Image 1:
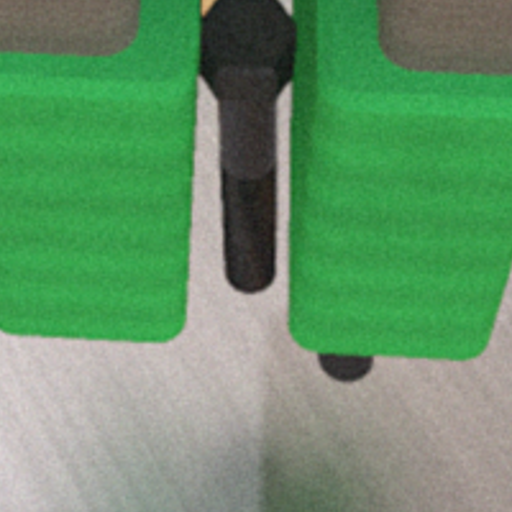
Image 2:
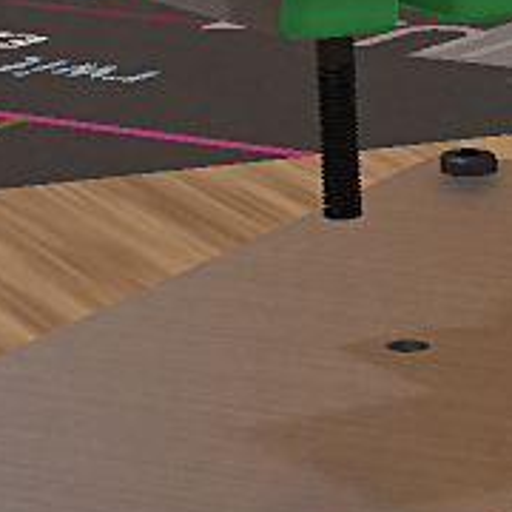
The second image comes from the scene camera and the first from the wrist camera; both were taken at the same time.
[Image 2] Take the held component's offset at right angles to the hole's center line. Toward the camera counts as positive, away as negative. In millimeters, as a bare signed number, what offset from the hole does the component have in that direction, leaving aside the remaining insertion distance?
3.8

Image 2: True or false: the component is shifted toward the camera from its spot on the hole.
True

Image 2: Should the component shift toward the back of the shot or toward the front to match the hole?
Toward the back

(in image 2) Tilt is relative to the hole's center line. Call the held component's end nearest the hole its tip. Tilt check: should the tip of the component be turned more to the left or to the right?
left

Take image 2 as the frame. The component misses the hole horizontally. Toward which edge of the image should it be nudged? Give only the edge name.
right

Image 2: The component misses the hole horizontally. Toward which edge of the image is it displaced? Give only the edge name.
left
